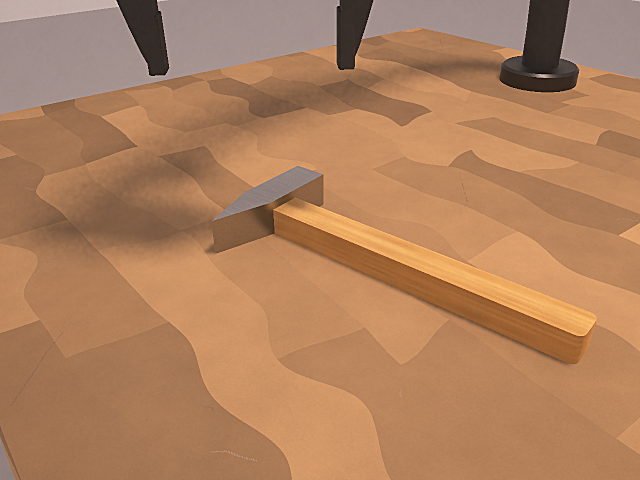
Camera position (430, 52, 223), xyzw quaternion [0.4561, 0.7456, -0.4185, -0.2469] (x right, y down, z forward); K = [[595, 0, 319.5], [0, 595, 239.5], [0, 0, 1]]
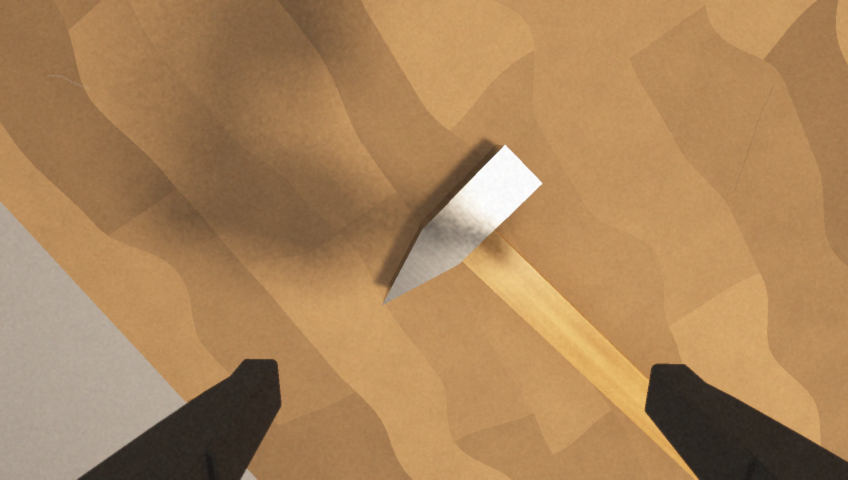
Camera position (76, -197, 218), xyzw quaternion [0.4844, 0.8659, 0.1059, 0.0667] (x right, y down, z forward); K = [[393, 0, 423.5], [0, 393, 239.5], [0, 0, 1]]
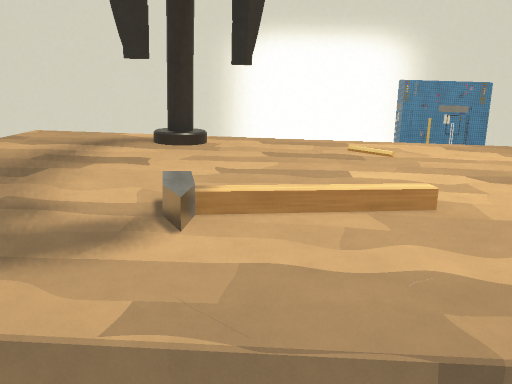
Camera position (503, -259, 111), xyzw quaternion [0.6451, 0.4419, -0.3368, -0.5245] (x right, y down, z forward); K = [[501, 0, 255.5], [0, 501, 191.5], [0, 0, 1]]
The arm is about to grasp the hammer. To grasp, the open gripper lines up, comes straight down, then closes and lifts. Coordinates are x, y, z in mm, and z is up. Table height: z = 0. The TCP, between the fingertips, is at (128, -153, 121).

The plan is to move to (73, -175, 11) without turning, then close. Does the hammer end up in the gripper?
No.
